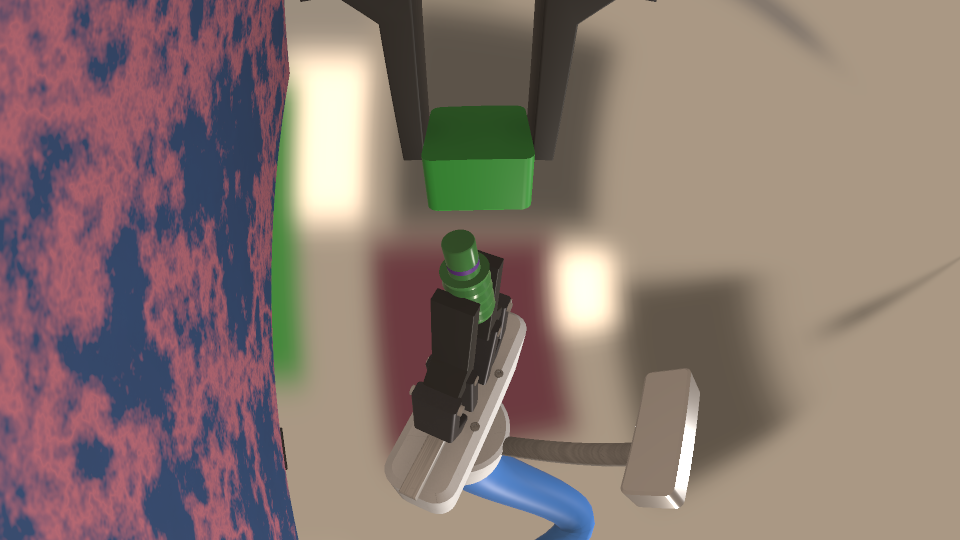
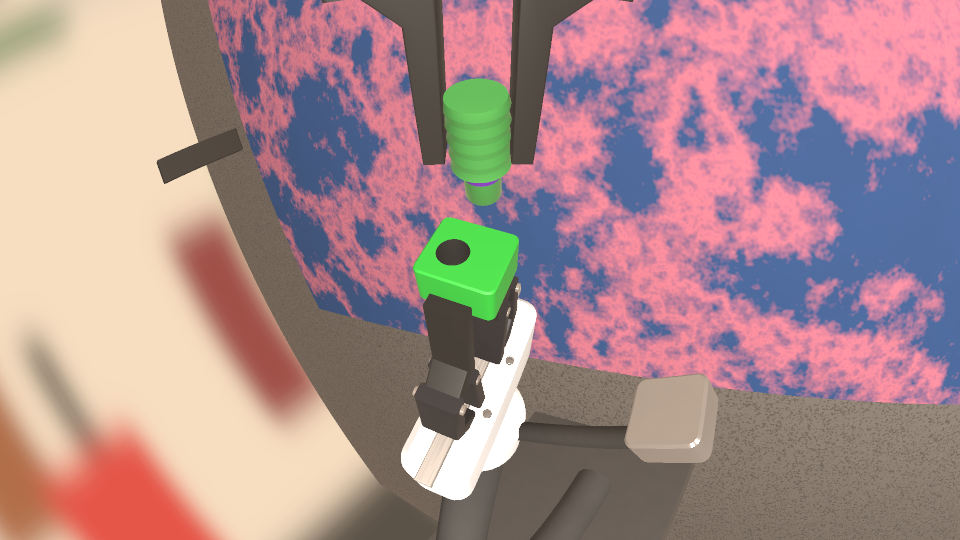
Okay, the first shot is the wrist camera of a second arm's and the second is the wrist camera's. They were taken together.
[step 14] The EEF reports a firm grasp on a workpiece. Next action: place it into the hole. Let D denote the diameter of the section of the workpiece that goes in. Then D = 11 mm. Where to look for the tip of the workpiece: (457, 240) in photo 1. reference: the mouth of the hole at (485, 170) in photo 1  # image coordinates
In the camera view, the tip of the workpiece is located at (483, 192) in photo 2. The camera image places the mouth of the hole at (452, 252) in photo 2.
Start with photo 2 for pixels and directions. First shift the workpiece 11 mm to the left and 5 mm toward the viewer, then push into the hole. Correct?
Not yet. Tilt the workpiece's tail end 2 degrees to the right and 5 degrees away from the viewer, pivoting on its tip. Then make that move, and slide it straight in.
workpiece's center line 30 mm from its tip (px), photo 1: (471, 298)
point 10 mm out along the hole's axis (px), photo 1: (486, 196)
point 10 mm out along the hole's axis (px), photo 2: (450, 231)
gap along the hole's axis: 21 mm
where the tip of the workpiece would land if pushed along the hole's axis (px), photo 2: (484, 239)
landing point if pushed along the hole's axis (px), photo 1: (453, 186)
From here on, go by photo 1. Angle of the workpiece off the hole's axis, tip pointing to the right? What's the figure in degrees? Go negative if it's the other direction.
-6
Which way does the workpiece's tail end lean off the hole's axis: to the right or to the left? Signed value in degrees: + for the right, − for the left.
6
